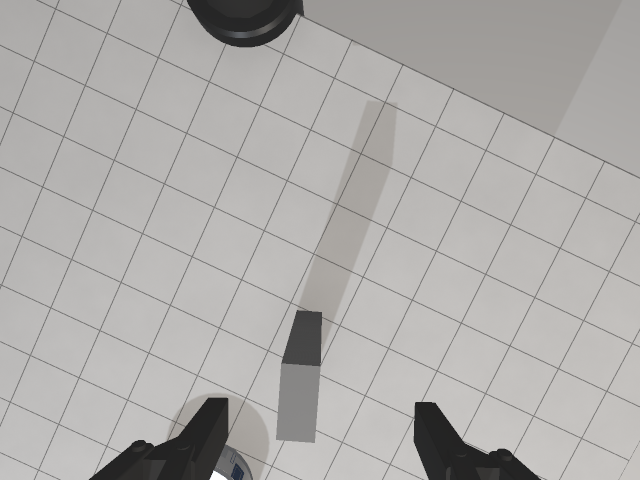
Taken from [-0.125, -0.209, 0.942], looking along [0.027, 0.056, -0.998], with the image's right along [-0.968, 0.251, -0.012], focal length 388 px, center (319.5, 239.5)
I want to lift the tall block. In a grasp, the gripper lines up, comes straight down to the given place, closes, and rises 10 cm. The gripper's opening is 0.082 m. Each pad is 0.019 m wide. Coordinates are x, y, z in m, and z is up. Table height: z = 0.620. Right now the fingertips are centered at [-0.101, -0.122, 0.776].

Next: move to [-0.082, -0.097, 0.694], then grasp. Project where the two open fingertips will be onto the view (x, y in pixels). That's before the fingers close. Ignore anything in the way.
[241, 396] and [366, 399]

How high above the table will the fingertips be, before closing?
0.074 m

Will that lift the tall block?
Yes

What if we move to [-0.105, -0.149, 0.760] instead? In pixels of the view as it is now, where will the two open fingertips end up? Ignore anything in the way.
[230, 346] and [401, 349]

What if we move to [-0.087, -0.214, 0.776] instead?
[141, 225] and [332, 229]

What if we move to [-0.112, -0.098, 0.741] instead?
[277, 422] and [430, 425]

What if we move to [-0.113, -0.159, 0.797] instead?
[219, 348] and [434, 353]
